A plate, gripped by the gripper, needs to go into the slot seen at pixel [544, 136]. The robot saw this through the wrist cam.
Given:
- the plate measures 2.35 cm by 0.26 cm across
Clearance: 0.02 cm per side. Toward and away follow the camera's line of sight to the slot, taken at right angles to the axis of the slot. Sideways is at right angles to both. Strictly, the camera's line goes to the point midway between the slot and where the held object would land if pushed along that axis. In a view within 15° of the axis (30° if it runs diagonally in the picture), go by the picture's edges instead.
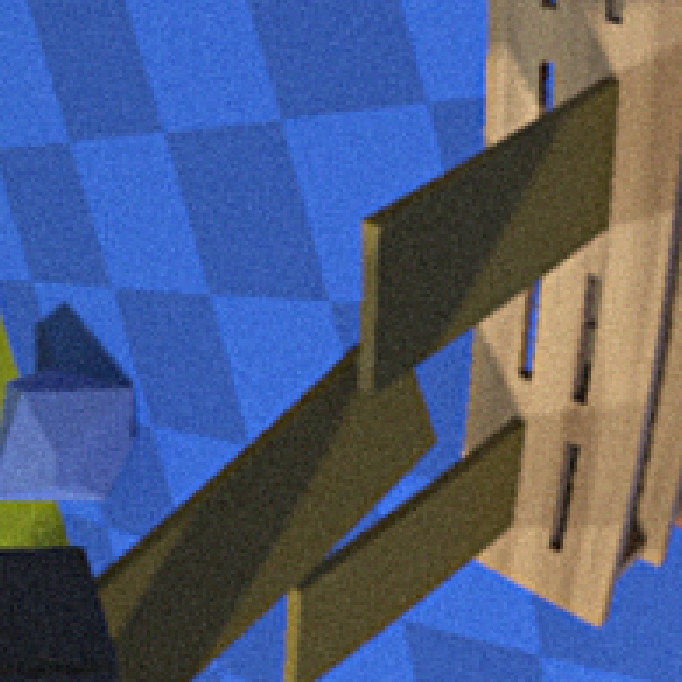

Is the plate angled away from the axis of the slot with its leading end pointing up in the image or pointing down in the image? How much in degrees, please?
11° up
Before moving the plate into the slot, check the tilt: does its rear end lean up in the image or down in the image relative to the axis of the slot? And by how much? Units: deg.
11° down
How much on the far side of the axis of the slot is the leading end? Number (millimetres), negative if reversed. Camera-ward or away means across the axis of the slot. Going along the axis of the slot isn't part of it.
15.4
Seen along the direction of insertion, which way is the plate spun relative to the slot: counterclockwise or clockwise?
It's spun counterclockwise.
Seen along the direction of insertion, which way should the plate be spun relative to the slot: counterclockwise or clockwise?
It should be spun clockwise.
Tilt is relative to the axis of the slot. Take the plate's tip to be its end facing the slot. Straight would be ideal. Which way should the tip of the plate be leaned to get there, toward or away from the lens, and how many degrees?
Away from the lens, 10°
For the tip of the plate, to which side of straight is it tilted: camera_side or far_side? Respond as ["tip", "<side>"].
["tip", "camera_side"]
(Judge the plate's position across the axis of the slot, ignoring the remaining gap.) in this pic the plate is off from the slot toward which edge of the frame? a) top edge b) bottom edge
b
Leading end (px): [413, 380]
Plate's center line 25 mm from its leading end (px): [294, 497]
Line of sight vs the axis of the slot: 39°
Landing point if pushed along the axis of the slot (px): [547, 283]
